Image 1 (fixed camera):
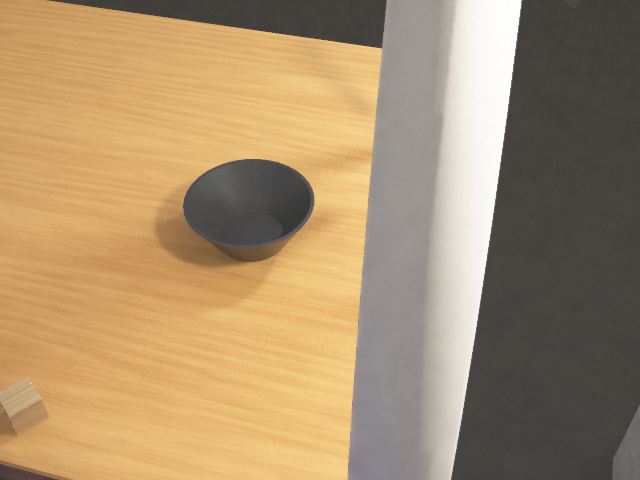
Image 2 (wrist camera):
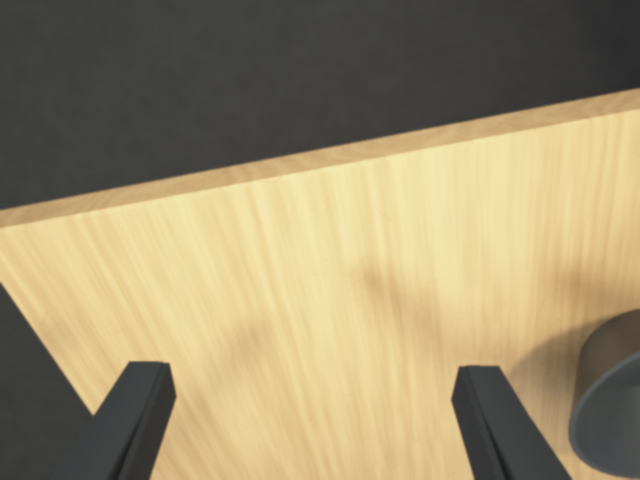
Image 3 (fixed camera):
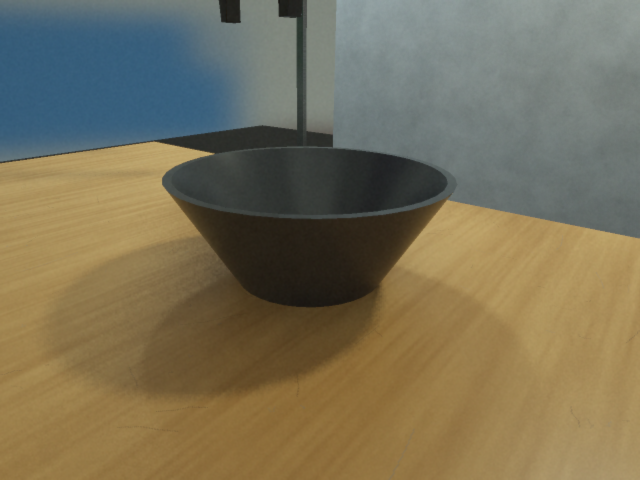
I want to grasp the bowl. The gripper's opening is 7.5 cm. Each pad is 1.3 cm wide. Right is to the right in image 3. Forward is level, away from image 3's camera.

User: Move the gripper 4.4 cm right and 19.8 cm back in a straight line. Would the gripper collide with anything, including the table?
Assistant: No
